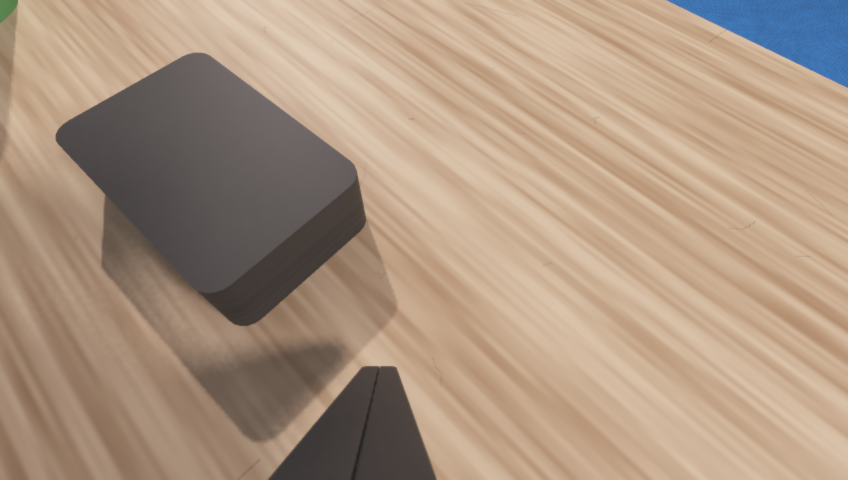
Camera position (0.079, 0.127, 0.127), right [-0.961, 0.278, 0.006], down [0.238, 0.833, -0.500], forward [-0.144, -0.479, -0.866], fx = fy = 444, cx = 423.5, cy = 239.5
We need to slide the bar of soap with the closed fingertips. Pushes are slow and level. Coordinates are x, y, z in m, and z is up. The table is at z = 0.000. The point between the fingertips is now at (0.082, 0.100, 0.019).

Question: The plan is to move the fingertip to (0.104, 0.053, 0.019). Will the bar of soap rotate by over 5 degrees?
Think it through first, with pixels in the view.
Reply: The push goes from (379, 373) to (265, 232).
In the view, it goes mostly up.
The center of mass is at (218, 177). Projected to the push's height, it's at (210, 163).
The push's line passes through the center of mass.
Pushing up, through the center of mass, slides it with almost no turn.
Answer: No
